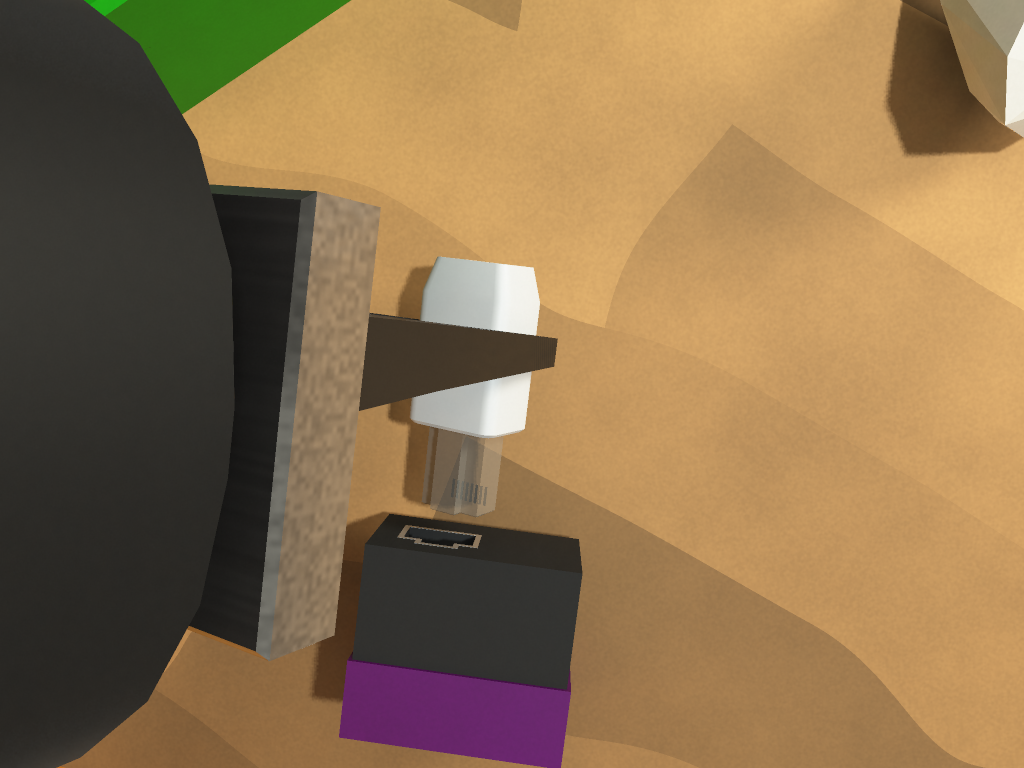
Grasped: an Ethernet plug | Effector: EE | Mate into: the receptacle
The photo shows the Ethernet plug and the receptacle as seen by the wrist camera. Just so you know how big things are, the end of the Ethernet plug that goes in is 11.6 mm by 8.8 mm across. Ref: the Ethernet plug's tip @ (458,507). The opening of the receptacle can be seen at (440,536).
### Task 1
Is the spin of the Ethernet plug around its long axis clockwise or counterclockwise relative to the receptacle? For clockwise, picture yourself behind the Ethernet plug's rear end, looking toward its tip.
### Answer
clockwise

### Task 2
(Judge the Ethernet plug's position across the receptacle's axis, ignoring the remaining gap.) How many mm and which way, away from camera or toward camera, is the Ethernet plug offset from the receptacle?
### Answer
2.0 mm away from the camera.

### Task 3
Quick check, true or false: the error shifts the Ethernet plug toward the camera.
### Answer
False

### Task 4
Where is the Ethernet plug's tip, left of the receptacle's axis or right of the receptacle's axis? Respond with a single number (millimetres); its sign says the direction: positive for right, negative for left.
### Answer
2.5

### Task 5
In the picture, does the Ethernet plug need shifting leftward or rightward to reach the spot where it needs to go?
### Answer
It needs shifting leftward.

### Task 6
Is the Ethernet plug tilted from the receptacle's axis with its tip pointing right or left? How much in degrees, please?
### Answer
0 deg

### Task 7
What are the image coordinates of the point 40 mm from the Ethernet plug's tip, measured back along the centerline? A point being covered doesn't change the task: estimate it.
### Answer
(483,286)

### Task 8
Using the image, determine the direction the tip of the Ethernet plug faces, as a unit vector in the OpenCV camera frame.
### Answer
[-0.12, 0.98, 0.14]

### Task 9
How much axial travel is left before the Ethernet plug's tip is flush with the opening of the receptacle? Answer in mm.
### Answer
5.2 mm

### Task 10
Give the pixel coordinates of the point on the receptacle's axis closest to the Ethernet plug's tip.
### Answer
(443,508)

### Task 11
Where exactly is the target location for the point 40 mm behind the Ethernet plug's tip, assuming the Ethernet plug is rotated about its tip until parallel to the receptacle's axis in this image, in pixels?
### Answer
(484,286)

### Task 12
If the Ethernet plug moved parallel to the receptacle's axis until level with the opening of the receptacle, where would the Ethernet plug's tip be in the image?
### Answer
(454,535)

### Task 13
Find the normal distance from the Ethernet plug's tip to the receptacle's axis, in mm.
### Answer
3.2 mm
